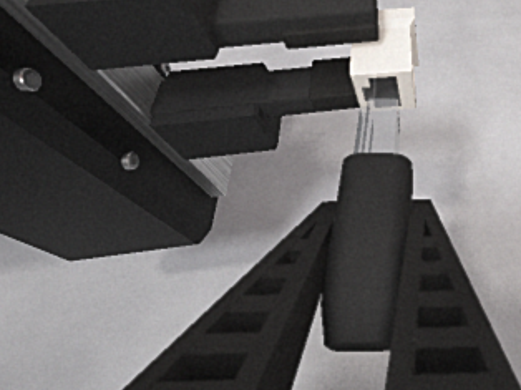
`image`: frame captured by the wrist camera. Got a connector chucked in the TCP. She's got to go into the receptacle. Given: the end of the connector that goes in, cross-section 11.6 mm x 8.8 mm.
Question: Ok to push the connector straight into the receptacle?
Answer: No. Tilt the connector's rear end 5 degrees to the right, pivoting on its leading end. Roll it 3 degrees anticlockwise, as seen from its rear end. Move the connector 6 mm further from the camera. Then push it straight in.

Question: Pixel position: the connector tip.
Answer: (385, 113)

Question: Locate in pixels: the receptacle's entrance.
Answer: (385, 92)

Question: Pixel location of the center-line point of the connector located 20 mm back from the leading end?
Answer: (377, 190)

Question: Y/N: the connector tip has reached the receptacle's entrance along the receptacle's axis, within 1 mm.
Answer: No

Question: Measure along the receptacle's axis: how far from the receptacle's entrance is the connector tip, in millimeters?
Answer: 12 mm

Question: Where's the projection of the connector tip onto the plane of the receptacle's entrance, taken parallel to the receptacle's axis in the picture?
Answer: (384, 77)

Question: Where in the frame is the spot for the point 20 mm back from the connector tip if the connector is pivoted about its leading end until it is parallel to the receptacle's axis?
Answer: (385, 189)
